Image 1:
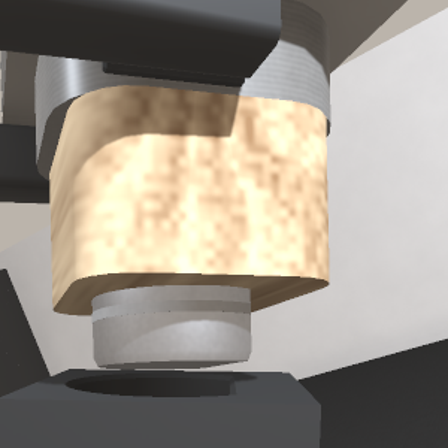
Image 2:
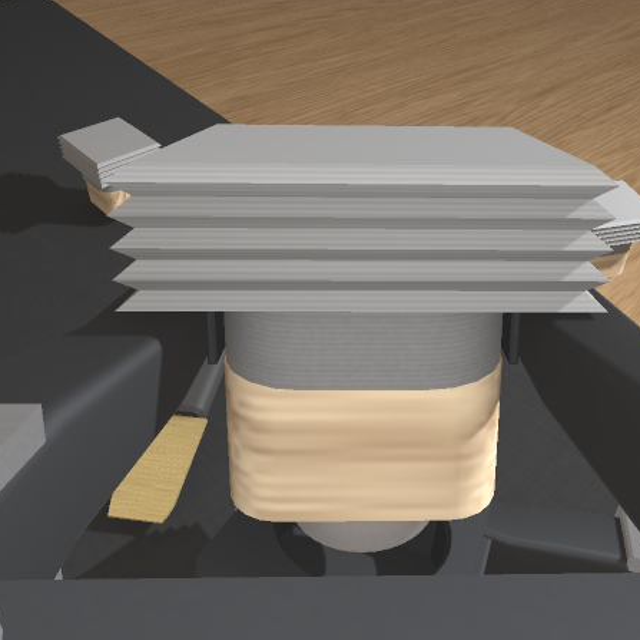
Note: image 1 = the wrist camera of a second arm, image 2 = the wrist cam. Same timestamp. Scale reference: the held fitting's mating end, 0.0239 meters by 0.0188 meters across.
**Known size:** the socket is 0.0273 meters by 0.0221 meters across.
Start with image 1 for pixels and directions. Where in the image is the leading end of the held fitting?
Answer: (179, 365)

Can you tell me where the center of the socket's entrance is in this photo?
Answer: (168, 383)

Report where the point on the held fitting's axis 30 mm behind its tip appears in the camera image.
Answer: (174, 150)

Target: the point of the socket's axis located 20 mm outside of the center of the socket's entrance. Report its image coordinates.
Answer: (169, 235)

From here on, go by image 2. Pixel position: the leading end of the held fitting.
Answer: (363, 499)

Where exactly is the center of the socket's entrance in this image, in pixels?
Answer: (363, 519)

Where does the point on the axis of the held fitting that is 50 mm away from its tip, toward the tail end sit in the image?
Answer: (365, 194)

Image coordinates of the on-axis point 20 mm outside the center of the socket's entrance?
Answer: (382, 407)

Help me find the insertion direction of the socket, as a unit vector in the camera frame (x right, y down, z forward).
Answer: [-0.16, 0.96, 0.23]

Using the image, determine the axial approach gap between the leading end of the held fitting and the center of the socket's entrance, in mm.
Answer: 2 mm

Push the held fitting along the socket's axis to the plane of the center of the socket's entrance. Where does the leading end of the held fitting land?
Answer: (360, 512)

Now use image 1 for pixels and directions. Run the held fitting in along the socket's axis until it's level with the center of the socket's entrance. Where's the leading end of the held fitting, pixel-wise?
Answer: (179, 382)

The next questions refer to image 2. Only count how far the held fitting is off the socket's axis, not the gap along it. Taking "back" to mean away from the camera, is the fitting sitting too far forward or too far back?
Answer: too far back

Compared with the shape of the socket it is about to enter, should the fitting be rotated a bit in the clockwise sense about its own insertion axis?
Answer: Yes

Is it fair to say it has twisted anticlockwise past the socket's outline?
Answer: Yes

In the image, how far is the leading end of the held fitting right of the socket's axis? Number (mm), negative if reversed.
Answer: -1

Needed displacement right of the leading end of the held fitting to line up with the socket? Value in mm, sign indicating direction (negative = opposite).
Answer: 1

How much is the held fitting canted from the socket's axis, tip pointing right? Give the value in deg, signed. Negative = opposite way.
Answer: 8
